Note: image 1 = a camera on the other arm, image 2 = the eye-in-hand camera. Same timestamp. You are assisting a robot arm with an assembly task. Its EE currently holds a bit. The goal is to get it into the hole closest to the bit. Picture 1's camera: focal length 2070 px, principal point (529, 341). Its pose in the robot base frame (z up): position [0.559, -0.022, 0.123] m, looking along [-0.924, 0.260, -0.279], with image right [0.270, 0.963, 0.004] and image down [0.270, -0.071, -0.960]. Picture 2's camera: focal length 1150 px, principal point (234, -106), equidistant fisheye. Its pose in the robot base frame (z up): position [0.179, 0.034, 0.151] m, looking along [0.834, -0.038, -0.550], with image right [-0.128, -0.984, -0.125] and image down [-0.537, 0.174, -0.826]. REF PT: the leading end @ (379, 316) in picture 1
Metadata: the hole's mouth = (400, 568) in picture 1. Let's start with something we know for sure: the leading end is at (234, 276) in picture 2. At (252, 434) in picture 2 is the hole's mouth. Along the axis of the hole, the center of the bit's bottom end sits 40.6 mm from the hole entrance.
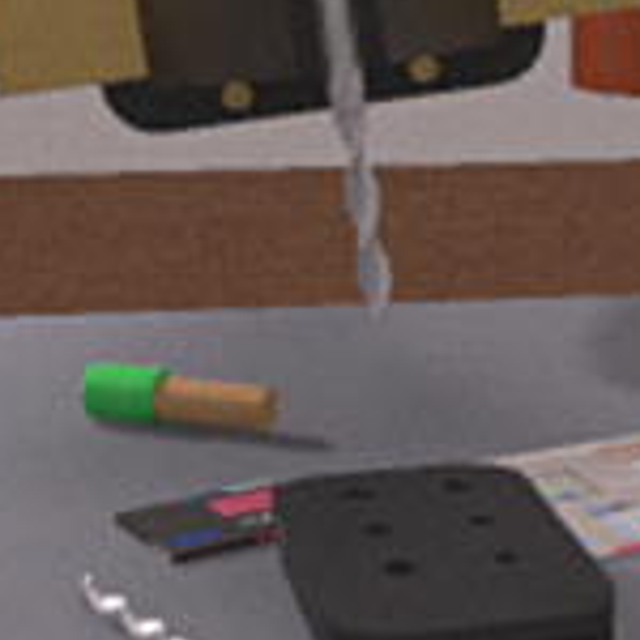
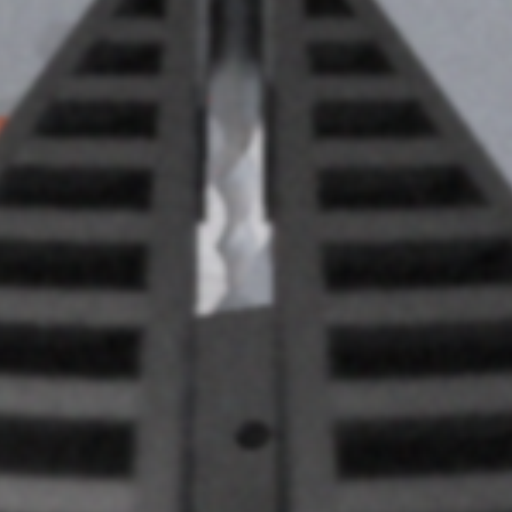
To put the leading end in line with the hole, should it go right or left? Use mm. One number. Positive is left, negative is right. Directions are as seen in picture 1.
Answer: -2.6
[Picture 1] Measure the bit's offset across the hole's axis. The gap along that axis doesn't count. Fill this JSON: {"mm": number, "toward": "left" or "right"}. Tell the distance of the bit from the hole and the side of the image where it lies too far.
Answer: {"mm": 2.6, "toward": "left"}
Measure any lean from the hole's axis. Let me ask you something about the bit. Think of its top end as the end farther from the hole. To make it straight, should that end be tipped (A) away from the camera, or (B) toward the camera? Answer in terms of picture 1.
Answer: B
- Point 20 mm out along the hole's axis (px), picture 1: (398, 446)
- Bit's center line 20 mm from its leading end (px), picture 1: (360, 184)
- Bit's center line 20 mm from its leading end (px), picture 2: (234, 175)
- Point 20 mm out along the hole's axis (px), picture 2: (235, 364)
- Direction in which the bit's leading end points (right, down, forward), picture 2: [0.00, 0.79, 0.61]
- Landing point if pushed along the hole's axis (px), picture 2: (269, 436)
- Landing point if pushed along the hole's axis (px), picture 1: (384, 568)
